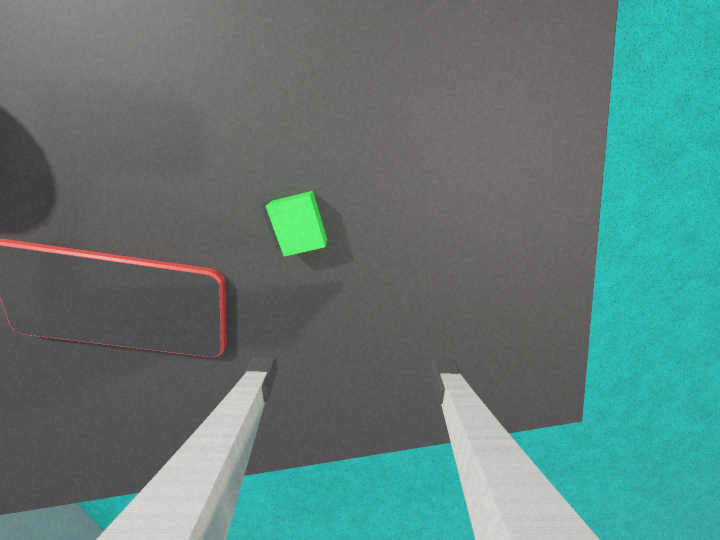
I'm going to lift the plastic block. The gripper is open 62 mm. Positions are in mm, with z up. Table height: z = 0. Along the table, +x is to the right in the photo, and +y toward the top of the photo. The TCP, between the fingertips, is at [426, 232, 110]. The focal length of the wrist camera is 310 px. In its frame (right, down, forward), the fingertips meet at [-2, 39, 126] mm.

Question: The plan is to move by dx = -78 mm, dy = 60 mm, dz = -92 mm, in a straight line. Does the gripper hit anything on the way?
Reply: No.

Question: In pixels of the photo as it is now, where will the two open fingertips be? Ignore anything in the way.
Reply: [170, 179] and [275, 181]

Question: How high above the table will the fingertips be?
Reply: 18 mm
